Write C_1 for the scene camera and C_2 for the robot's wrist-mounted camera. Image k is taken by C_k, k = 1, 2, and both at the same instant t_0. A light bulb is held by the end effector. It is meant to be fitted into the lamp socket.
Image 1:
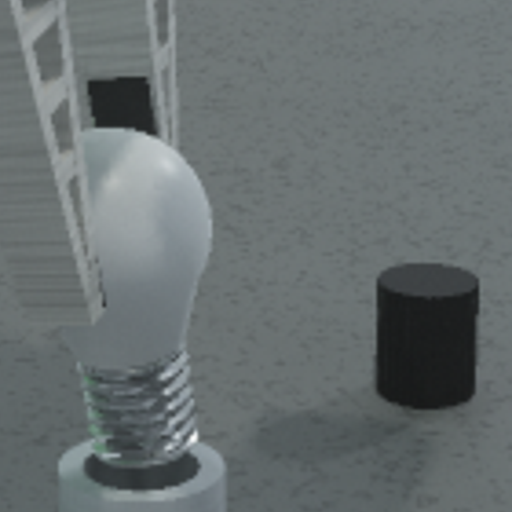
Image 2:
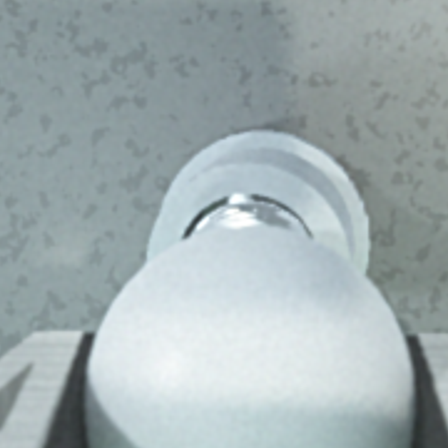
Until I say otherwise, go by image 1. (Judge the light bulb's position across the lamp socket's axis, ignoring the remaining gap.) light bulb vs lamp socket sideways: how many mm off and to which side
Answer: 1 mm, right
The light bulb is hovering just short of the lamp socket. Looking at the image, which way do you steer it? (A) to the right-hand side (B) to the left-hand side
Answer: B
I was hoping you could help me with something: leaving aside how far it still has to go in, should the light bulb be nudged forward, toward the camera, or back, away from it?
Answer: back
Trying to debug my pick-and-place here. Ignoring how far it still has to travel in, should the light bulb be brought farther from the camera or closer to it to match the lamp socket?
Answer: Farther
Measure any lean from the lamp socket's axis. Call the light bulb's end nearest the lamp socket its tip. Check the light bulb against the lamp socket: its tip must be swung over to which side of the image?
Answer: Left
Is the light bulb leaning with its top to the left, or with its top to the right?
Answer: Top to the left
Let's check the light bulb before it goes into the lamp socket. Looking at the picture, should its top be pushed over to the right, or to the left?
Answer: Right
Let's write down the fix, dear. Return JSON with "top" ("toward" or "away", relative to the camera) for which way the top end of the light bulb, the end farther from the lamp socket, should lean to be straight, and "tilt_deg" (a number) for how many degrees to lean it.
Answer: {"top": "away", "tilt_deg": 4}
